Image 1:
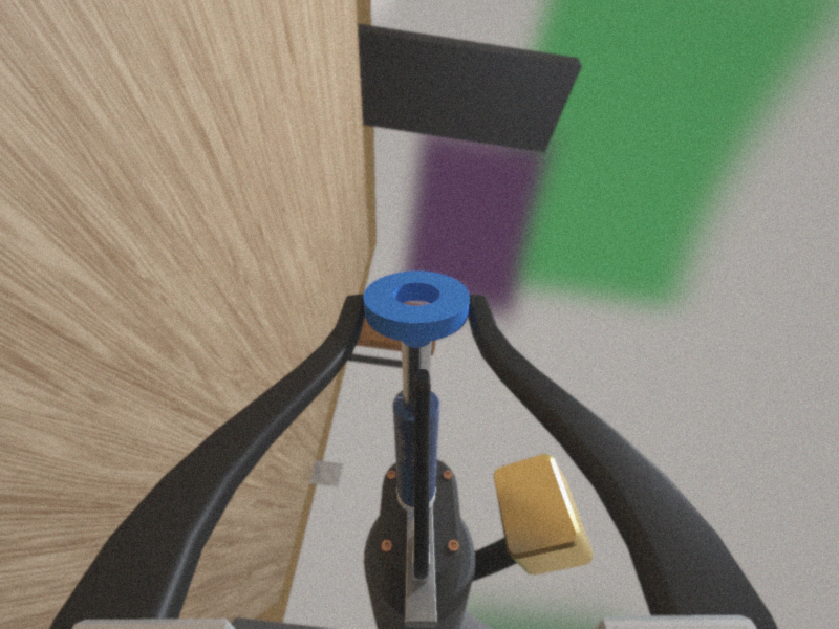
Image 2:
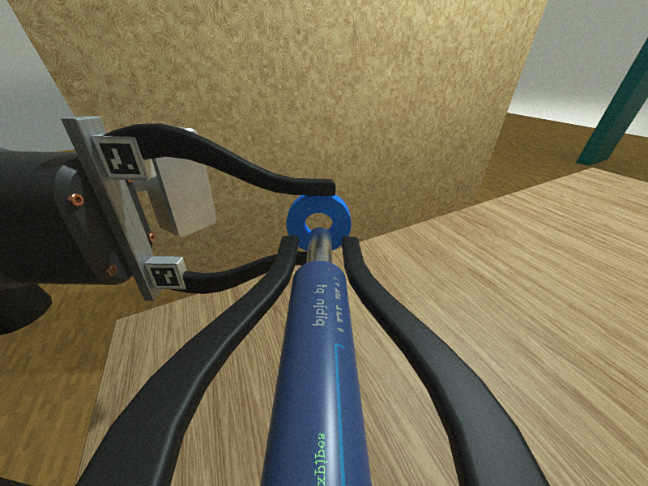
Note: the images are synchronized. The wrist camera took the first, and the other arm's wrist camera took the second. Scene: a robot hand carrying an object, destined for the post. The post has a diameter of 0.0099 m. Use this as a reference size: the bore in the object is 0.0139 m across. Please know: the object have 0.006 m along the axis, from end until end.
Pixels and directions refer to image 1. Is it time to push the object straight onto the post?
Yes. It's lined up and straight, so guide it straight on.
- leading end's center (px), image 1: [416, 312]
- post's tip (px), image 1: [416, 338]
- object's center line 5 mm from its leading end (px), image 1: [416, 297]
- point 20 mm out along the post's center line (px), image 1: [416, 283]
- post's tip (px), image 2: [320, 237]
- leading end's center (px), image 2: [318, 226]
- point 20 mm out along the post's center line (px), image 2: [320, 217]
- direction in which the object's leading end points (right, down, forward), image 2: [0.00, 0.51, -0.86]
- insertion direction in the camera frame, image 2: [0.01, 0.51, -0.86]
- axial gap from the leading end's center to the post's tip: 11 mm
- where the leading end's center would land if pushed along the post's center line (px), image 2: [318, 237]
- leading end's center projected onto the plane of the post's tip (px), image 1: [416, 339]
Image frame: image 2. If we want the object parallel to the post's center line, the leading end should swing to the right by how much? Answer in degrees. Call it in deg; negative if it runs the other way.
0
